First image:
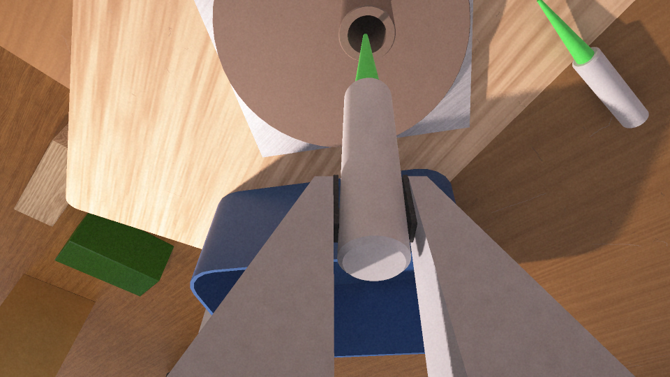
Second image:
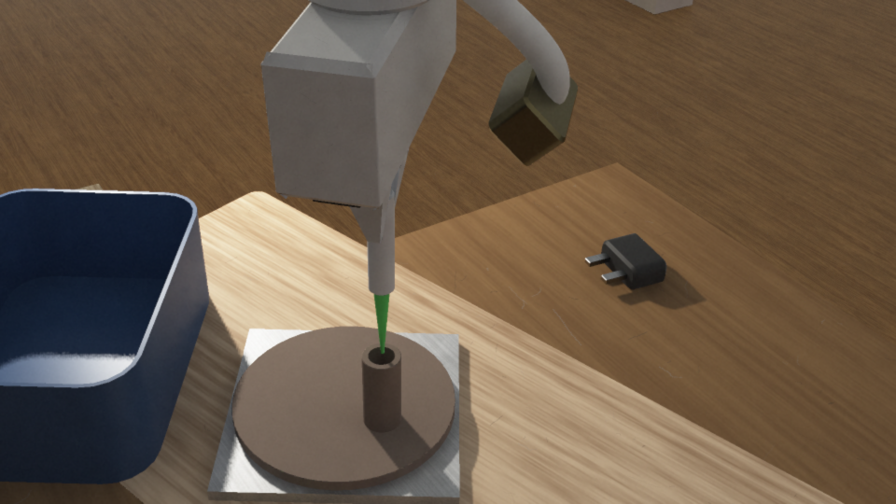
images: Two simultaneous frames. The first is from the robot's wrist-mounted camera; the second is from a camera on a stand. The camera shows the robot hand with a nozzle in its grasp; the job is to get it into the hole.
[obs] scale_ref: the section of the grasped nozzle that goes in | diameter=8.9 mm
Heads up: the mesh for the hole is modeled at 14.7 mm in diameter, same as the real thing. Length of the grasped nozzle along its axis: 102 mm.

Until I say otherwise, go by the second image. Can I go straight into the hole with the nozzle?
Yes. It's lined up and straight, so slide it straight in.
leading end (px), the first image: [365, 36]
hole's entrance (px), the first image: [366, 35]
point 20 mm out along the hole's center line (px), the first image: [367, 59]
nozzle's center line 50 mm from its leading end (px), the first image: [368, 109]
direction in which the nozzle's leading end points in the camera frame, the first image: [0.05, -0.70, 0.71]
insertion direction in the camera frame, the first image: [0.05, -0.70, 0.72]
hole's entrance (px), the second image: [381, 355]
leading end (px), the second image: [382, 352]
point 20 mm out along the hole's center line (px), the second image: [381, 327]
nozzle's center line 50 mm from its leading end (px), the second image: [381, 279]
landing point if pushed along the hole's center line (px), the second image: [382, 355]
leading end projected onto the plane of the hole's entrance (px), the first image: [365, 34]
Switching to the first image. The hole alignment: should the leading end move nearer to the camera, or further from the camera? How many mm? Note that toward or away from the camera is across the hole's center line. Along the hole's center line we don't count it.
further, 0.5 mm
